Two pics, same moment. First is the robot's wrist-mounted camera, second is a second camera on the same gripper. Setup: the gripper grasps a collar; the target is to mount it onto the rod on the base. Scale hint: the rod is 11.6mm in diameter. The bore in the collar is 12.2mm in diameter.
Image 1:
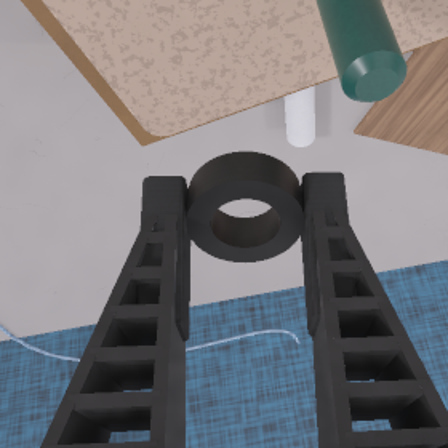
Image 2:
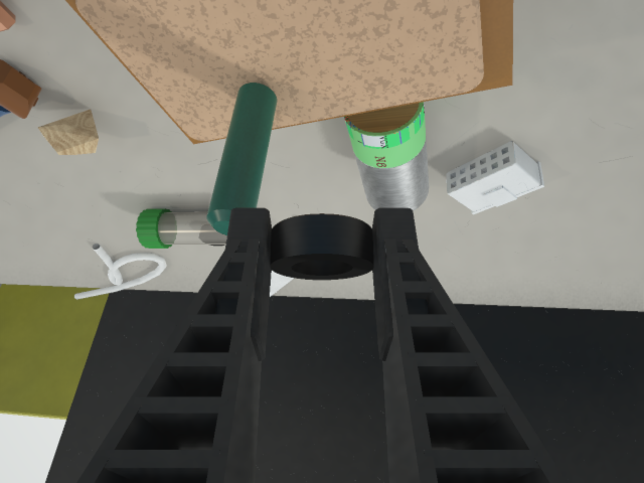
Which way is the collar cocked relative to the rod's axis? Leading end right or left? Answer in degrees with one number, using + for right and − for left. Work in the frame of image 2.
-7

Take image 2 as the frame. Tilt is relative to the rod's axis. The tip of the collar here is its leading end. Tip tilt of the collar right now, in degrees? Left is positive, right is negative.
+7°

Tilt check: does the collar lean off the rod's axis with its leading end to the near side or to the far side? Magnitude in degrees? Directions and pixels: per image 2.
9° to the near side

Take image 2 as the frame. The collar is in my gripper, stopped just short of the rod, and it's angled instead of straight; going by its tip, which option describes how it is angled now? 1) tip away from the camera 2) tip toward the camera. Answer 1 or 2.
2

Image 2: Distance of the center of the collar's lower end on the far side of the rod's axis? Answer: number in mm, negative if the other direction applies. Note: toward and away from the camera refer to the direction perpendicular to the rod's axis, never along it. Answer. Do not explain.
-20.5

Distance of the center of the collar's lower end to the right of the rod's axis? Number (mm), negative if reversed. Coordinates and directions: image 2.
20.6

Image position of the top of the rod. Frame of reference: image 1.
(376, 85)

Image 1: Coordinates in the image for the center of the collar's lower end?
(244, 194)

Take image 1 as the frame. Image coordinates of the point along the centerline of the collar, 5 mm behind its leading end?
(245, 213)

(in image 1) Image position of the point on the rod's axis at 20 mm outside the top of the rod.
(408, 176)

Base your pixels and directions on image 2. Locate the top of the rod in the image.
(228, 228)

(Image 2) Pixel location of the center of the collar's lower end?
(321, 231)

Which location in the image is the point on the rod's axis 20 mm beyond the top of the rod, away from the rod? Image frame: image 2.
(211, 305)

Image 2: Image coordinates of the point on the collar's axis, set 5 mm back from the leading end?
(321, 255)

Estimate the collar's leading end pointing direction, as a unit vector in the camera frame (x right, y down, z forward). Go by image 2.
[0.00, -0.95, 0.31]

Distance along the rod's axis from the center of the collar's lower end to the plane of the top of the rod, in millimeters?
7.7 mm

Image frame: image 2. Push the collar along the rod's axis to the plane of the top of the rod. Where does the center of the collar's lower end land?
(325, 199)

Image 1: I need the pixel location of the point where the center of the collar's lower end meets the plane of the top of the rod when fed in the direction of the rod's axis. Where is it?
(239, 161)
